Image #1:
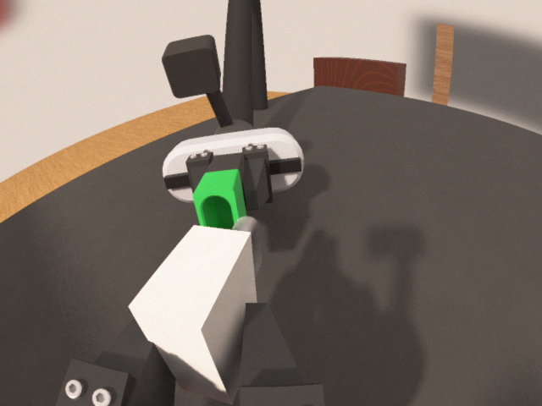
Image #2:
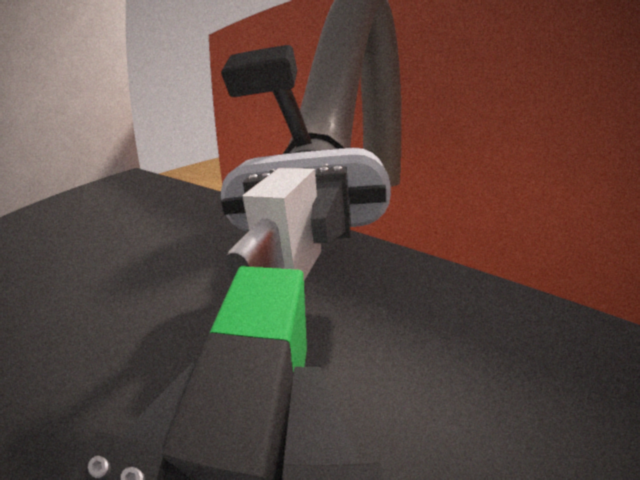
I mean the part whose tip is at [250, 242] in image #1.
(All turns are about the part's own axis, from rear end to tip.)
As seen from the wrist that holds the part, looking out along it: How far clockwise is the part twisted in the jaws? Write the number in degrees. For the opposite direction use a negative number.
-2
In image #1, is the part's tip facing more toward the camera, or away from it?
Away
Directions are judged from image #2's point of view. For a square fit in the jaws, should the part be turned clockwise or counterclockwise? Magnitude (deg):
Counterclockwise, 2°
